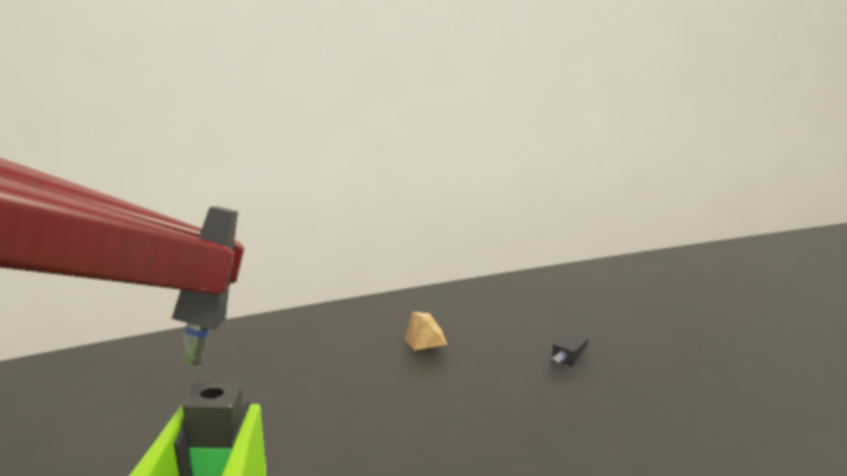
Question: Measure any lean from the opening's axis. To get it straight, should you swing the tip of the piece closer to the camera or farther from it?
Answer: farther

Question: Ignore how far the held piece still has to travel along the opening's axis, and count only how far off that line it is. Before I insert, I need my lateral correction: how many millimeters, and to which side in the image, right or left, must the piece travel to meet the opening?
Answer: 3 mm, right

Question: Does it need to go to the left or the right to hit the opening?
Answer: right

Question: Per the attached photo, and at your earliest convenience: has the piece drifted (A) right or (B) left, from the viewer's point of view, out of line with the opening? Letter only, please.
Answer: B

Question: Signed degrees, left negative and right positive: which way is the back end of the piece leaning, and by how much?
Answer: +18°

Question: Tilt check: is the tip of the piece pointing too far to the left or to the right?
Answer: left
